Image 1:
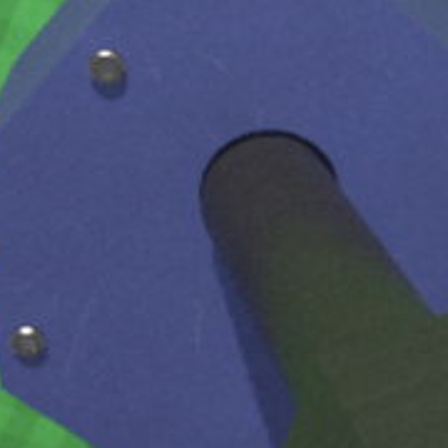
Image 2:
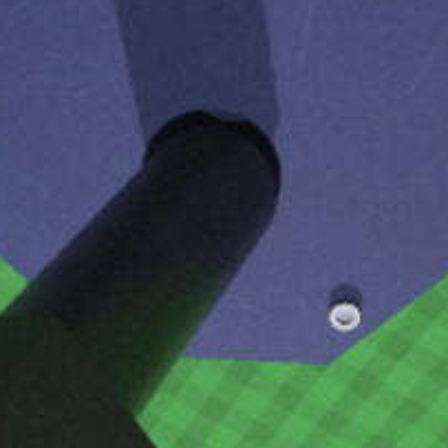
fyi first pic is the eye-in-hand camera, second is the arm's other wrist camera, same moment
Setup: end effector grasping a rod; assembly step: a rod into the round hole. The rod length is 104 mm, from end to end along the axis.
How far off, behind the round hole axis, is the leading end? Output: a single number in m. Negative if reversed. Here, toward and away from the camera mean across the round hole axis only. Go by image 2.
0.0007
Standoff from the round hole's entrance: 0.0033 m
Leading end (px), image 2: x=212, y=191
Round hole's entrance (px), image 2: x=210, y=176
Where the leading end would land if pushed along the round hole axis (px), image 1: x=265, y=189
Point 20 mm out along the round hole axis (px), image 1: x=272, y=254
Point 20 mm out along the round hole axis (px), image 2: x=196, y=235
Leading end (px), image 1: x=265, y=198
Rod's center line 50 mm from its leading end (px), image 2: x=75, y=359
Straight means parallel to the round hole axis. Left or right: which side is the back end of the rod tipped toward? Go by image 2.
Left
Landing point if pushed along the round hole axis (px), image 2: x=214, y=182
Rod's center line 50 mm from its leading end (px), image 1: x=368, y=366
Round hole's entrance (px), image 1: x=270, y=194
